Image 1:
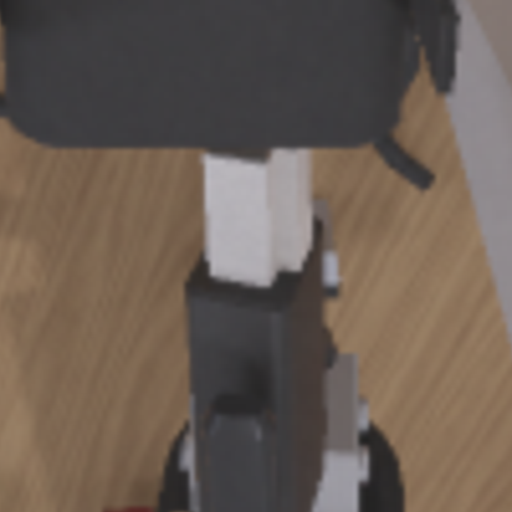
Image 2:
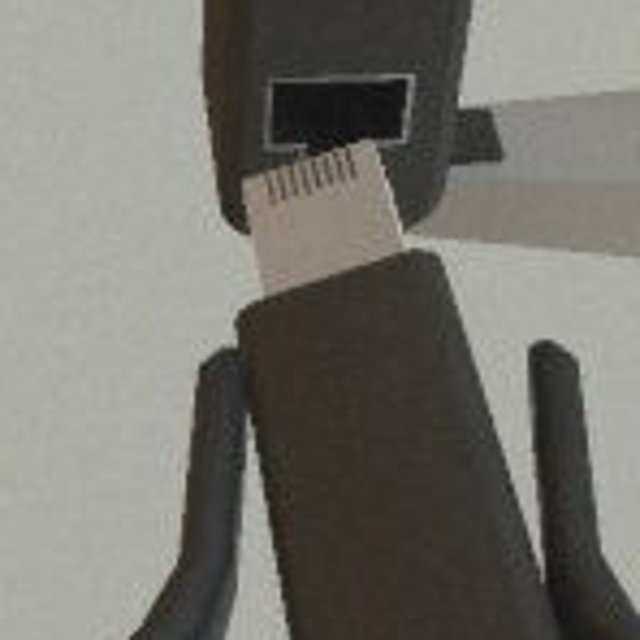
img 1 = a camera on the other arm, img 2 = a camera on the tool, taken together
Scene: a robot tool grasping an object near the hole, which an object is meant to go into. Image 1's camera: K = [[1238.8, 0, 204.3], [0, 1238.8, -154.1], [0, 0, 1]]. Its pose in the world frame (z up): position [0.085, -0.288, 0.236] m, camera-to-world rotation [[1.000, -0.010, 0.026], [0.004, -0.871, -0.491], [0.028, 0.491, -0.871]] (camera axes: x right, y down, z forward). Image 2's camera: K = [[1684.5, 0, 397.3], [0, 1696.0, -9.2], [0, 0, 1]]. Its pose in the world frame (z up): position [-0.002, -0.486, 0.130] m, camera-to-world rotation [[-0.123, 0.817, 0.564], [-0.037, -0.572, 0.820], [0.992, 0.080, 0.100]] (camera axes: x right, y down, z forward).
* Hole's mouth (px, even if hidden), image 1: x=224, y=94
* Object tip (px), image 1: x=251, y=128
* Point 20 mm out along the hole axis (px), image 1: x=223, y=256
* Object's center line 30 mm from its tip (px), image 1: x=260, y=362
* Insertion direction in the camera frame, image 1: [0.00, -0.93, -0.36]
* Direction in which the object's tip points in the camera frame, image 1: [-0.04, -0.94, -0.33]
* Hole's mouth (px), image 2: x=338, y=112
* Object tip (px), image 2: x=316, y=183
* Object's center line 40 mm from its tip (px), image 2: x=418, y=600
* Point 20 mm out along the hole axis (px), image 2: x=376, y=275
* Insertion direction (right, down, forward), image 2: [-0.18, -0.58, 0.80]
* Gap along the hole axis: 6 mm
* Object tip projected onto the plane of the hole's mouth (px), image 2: x=307, y=139
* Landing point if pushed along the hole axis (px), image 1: x=252, y=80
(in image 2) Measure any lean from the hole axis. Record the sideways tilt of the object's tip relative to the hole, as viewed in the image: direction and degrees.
Left, 2°
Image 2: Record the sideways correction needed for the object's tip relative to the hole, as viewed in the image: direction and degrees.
Right, 2°
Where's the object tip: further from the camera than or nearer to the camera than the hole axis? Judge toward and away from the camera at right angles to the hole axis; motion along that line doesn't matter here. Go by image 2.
Further
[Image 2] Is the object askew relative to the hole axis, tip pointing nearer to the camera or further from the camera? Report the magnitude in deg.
Nearer, 3 degrees
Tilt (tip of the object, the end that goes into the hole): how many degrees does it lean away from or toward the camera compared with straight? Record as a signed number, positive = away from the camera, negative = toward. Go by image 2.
-3°
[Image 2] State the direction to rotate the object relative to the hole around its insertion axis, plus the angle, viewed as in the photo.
clockwise, 20°
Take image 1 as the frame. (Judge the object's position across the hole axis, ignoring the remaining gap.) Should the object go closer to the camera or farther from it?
Closer
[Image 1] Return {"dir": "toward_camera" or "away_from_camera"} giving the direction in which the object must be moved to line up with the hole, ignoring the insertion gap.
{"dir": "toward_camera"}
